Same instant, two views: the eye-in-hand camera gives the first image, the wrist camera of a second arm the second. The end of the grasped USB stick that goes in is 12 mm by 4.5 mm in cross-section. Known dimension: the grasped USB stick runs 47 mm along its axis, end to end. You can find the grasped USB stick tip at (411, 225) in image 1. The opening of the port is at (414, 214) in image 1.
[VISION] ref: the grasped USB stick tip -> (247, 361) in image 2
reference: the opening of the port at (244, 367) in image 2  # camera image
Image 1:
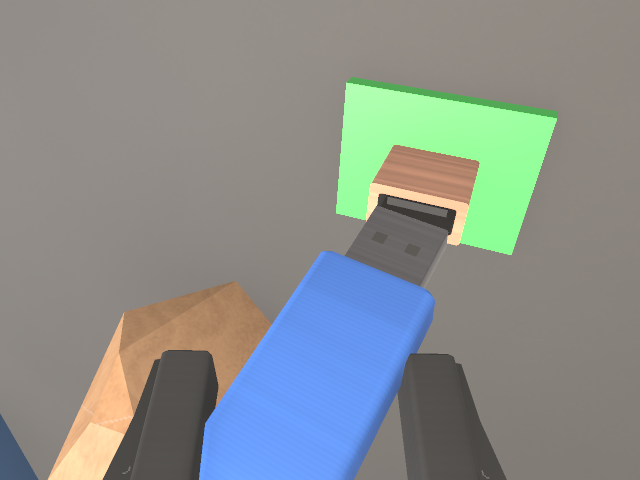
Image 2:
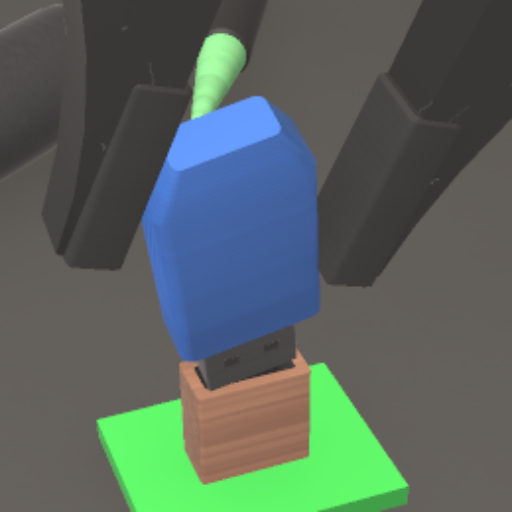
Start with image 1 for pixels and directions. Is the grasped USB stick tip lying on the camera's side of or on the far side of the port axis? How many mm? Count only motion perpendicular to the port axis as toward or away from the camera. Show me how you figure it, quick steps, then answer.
Image 1: leading end at (411, 225), port at (414, 214)
Image 2: leading end at (247, 361), port at (244, 367)
Let g be the gap along the axis, d the offset away from image 1's camera, and s the offset to the right in image 1
s ≈ 0.2 mm
In image 1 it looks 1.9 mm out along the axis: 0.54 g + 0.84 d = 1.9
In image 2 it looks 0.7 mm out along the axis: 0.77 g - 0.63 d + 0.12 s = 0.7
Solving: g = 1.8 mm, d = 1.1 mm
Final answer: Far side, 1.1 mm

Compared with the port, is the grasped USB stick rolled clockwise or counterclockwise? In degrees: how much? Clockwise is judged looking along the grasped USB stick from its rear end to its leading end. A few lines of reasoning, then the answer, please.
Across its leading end, its midline runs from (376, 213) to (447, 238)
Matched to the port, that would run from (376, 213) to (447, 239)
So it's rolled about 1° counterclockwise
Final answer: Counterclockwise, 1 degree

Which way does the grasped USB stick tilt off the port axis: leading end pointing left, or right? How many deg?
Right, 7 degrees

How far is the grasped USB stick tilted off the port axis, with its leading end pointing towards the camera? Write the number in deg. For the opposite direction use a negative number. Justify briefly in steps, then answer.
If it were straight, the grasped USB stick would be seen about 34° from end-on
It's seen about 55° from end-on
Its rear end leans 55 - 34 = 21° away from the camera, so its leading end points towards the camera
Final answer: +21

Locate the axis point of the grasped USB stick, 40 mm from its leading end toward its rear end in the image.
(273, 461)

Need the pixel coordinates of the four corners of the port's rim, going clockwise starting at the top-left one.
(378, 192), (457, 210), (450, 235), (375, 218)

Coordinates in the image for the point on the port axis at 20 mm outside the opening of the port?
(383, 292)

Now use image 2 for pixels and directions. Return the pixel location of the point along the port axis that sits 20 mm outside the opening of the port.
(241, 240)

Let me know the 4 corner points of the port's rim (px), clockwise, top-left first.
(193, 367), (281, 345), (296, 367), (205, 390)

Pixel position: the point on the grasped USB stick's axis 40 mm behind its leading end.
(223, 173)

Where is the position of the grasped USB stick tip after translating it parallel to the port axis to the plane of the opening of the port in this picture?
(247, 372)

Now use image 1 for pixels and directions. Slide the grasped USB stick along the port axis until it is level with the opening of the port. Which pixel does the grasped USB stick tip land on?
(413, 220)

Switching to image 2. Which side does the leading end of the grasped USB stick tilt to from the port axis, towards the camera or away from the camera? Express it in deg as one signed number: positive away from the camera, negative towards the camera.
+21

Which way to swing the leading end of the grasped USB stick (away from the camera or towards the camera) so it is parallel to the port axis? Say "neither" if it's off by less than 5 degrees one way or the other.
Towards
